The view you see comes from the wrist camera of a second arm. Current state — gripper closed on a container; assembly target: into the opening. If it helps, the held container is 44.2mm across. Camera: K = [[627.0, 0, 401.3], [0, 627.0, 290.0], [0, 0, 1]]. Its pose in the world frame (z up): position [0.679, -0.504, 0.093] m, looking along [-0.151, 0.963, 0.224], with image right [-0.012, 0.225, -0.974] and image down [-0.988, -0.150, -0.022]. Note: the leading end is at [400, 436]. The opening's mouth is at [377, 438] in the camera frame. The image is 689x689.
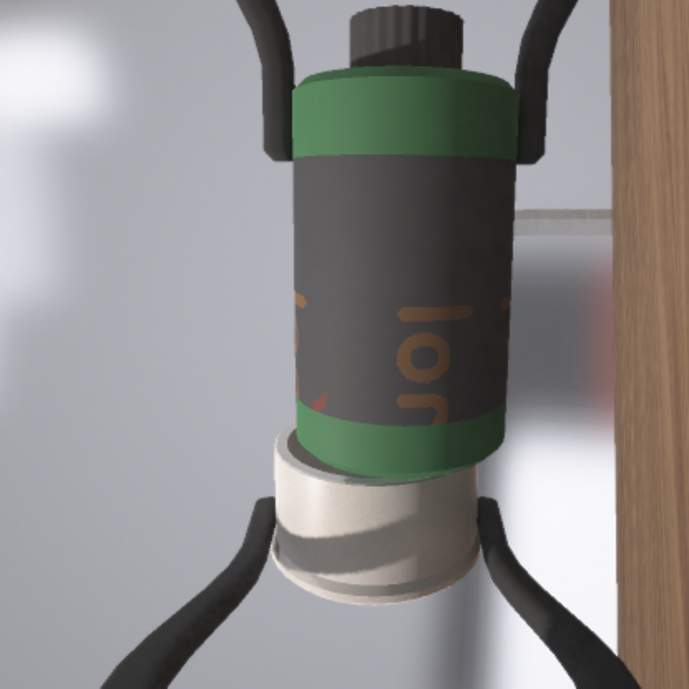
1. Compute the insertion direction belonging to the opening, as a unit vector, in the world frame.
[-1.00, 0.00, 0.02]
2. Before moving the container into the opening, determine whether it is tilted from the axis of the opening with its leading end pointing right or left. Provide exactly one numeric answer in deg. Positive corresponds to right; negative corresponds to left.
-0.2
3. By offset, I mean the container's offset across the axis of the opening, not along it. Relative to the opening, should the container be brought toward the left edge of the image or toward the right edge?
It should be brought toward the left edge.
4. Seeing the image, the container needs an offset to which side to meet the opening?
The left
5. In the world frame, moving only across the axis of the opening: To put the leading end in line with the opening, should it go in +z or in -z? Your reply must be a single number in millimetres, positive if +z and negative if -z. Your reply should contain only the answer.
+12.0
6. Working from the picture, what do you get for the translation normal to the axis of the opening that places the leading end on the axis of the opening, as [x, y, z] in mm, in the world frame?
[0.3, 25.5, 12.0]
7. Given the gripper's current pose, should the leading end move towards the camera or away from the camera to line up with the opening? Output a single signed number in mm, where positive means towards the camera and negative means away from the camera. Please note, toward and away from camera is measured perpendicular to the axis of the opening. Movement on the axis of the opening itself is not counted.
-27.6
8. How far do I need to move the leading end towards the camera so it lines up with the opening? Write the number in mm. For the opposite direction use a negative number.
-27.6
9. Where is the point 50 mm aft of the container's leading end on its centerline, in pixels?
[404, 201]
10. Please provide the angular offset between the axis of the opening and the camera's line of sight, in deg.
67.8°
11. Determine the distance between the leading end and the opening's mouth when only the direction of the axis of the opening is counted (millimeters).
11.7 mm
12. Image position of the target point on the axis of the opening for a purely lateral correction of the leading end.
[377, 395]
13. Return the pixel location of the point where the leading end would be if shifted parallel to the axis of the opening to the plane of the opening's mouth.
[400, 487]
